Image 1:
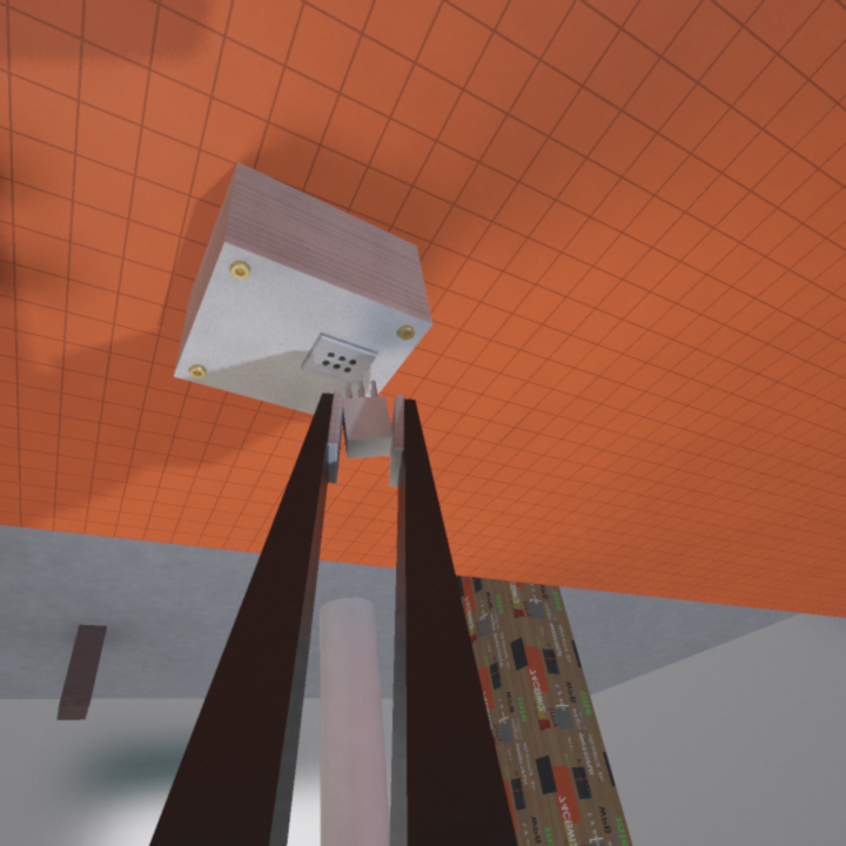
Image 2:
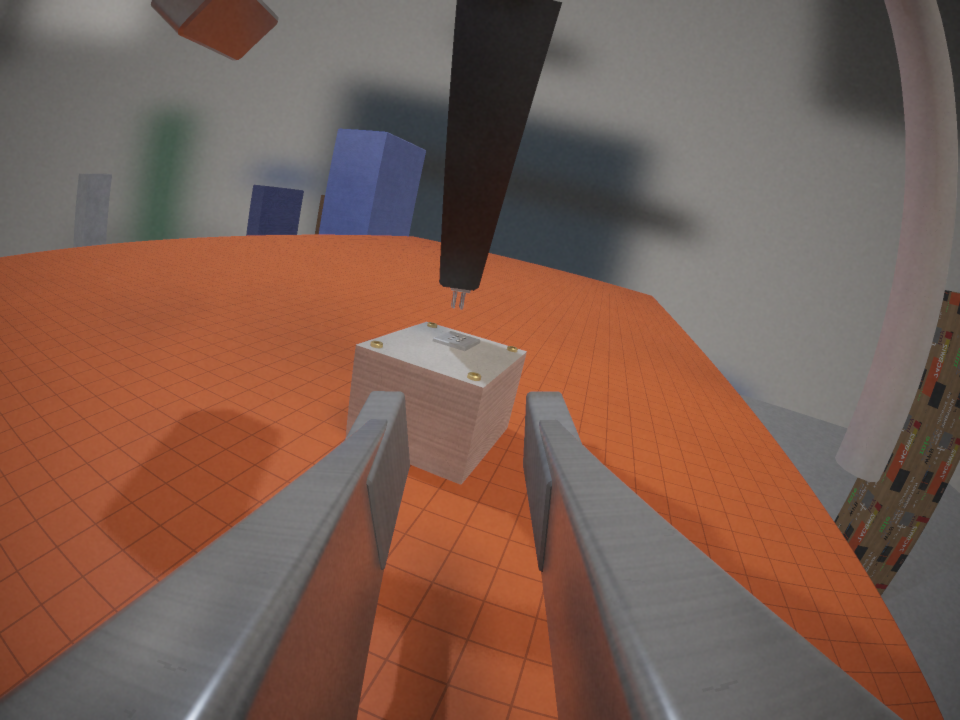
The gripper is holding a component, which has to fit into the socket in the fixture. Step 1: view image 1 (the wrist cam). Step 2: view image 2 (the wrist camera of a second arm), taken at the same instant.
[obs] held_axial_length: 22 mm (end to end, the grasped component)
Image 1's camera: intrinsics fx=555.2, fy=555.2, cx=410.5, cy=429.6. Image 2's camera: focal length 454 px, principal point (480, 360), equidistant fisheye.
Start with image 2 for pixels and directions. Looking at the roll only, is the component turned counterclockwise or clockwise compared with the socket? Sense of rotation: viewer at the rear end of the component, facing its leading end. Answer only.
Counterclockwise
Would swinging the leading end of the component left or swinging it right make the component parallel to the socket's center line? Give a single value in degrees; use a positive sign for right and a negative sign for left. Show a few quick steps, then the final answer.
Leading end at (456, 307)
10 mm back along its center line: (461, 284)
If it were straight, that would be at (461, 284)
The difference has a component of 0.4 px left
At about 2.38 px/mm, that's 0.4 / 2.38 = 0.2 mm
Its rear end leans asin(0.2 / 10) = 1° that way, so its leading end points right
Final answer: -1
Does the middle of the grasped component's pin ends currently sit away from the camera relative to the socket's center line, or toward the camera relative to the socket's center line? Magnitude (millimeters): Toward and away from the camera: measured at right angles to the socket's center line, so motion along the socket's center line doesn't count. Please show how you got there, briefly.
Image 2: leading end at (456, 307), socket at (457, 338)
Image 1: leading end at (360, 386), socket at (339, 363)
Let g be the gap along the axis, d the offset away from image 2's camera, and s the offset to the right in image 2
s ≈ -3.0 mm
In image 2 it looks 12.8 mm out along the axis: 0.97 g + 0.26 d = 12.8
In image 1 it looks 5.4 mm across the axis (right is positive): 0.99 d - 0.12 s = 5.4
Solving: g = 11.8 mm, d = 5.1 mm
Final answer: Away, 5.1 mm
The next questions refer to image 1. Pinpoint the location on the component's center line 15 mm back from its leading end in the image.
(366, 428)
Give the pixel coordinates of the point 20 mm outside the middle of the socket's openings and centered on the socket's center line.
(342, 415)
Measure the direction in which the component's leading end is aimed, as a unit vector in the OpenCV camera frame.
[-0.17, -0.78, 0.61]
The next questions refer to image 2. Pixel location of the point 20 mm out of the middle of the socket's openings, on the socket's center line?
(467, 292)
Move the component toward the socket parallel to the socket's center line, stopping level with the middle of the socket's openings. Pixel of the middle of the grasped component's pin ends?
(451, 334)
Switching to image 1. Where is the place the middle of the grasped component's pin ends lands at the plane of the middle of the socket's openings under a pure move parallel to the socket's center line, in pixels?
(358, 356)
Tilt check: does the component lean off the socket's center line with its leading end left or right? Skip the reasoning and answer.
Left
